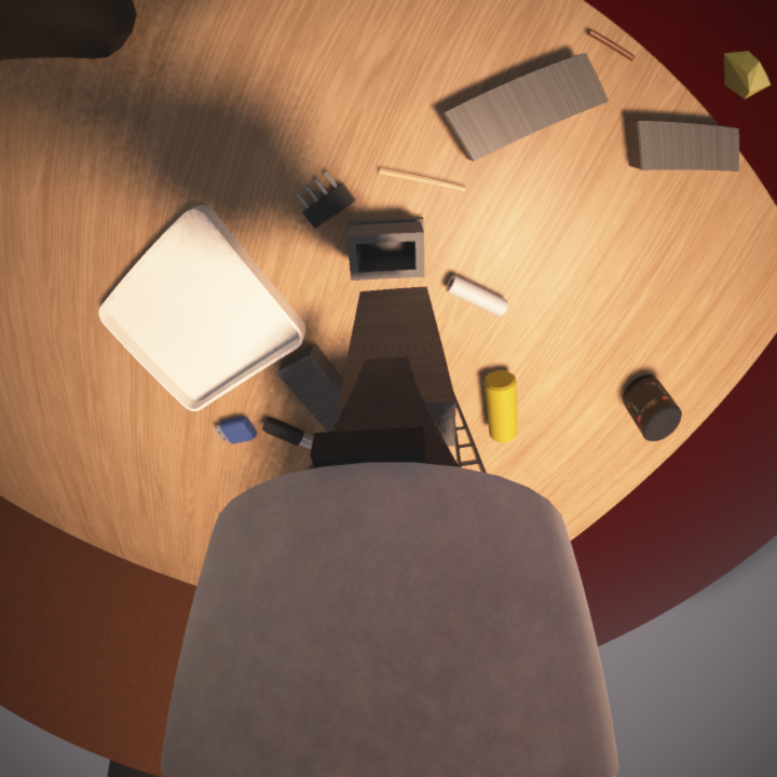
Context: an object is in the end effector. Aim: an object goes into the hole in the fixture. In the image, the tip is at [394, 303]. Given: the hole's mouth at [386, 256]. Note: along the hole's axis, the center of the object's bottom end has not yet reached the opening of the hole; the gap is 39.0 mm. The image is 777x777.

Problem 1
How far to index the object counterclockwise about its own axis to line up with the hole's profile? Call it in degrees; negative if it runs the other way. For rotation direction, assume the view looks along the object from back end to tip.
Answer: -2
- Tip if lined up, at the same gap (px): [385, 280]
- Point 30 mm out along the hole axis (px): [386, 274]

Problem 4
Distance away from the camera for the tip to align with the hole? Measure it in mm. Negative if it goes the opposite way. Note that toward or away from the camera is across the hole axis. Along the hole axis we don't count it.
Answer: -14.1

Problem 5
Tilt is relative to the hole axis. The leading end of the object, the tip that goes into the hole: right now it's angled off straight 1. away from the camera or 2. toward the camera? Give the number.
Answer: 1

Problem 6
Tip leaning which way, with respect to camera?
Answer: Away from the camera.
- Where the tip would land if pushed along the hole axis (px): [394, 277]
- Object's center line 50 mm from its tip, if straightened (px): [395, 352]
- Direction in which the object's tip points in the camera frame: [0.00, -0.56, 0.83]

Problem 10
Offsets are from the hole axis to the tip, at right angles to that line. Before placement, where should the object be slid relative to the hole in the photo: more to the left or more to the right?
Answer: It should be slid more to the left.

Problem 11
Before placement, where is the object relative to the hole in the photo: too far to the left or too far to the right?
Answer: It's too far to the right.
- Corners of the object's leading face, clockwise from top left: [362, 292], [424, 287], [425, 315], [365, 319]
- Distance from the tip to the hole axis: 14.9 mm
